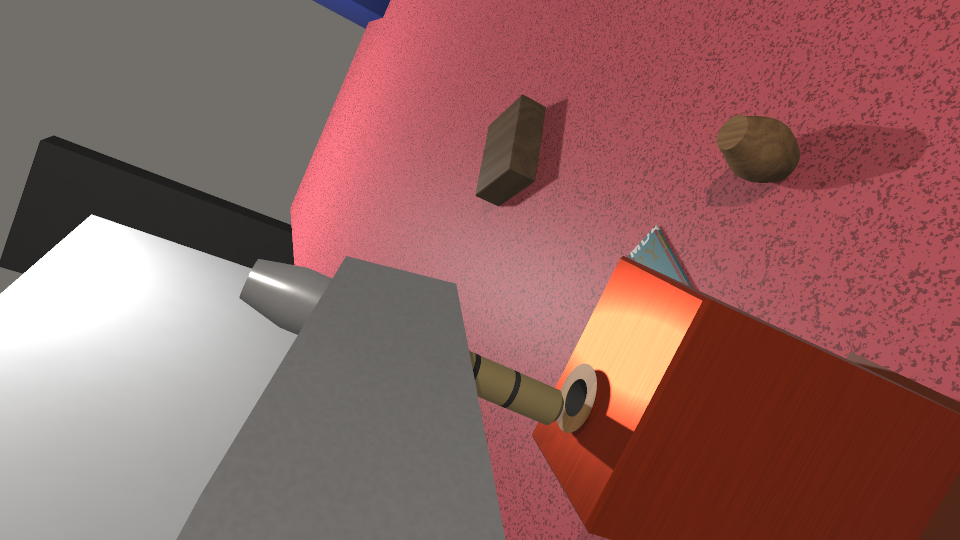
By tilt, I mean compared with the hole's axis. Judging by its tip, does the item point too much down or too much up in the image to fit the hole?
down
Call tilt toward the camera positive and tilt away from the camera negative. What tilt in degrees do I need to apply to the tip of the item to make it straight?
-2°
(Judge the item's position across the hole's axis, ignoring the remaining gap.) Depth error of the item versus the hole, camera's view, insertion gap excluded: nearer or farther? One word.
farther
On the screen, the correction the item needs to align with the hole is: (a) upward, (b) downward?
(a) upward
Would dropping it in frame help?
No
